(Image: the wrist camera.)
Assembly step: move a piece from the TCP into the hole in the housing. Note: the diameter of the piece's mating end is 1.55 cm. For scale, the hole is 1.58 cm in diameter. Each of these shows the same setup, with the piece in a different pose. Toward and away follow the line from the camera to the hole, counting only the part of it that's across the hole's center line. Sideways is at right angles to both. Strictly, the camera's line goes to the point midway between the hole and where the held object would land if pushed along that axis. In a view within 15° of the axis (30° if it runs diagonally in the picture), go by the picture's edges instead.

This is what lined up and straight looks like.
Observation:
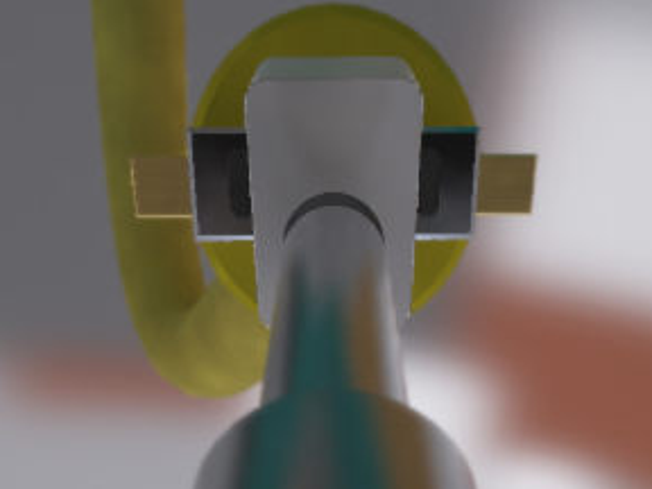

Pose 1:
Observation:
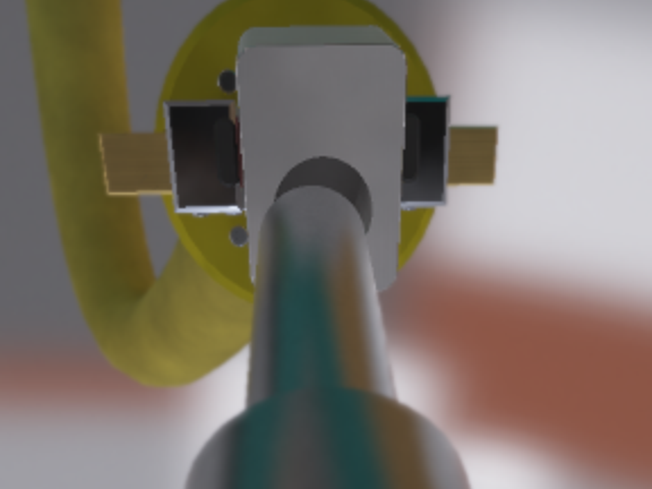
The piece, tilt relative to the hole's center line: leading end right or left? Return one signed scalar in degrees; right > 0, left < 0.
2
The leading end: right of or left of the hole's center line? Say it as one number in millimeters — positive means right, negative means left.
-2.4
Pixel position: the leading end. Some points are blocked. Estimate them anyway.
[312, 239]
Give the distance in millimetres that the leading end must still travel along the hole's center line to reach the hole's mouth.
13.0 mm

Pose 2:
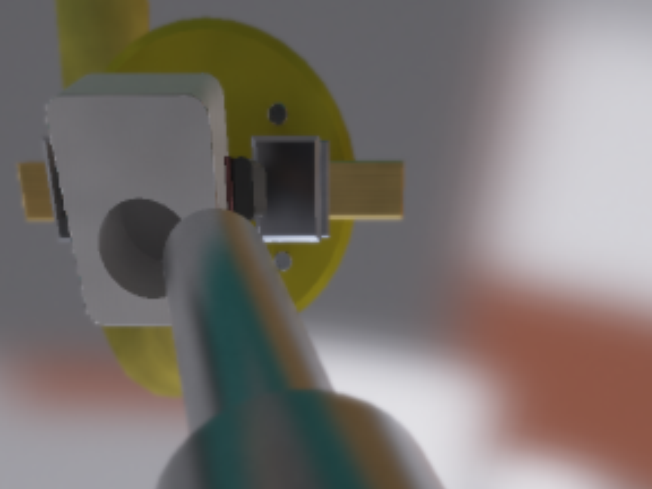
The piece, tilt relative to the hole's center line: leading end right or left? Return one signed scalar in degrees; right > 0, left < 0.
-10
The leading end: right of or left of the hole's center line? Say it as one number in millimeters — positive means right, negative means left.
9.8
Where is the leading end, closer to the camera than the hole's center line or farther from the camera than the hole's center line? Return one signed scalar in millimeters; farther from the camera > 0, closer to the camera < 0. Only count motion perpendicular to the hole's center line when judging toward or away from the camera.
-9.8
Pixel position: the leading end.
[215, 261]
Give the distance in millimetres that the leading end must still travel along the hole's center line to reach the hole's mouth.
16.5 mm

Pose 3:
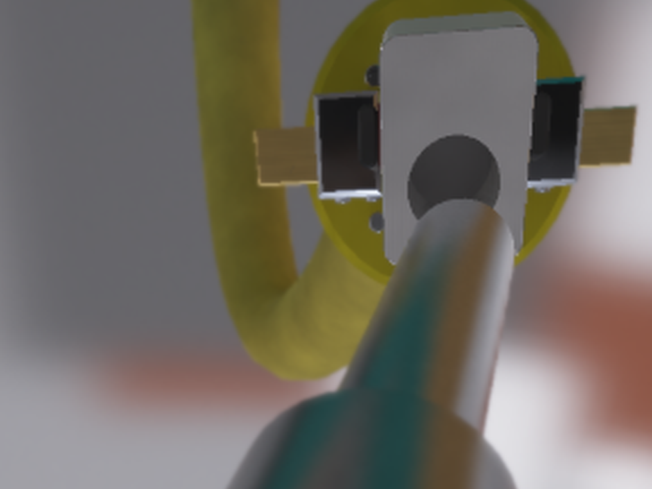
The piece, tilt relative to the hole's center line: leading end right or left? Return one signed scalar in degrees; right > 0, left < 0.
8
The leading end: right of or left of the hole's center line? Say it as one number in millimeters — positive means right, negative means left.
0.2
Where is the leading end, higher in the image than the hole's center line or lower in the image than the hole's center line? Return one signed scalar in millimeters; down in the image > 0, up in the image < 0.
1.6
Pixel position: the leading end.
[461, 252]
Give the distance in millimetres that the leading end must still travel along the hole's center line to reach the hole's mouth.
Unclear from nearly end-on: probably 18 to 34 mm. A side view would help.
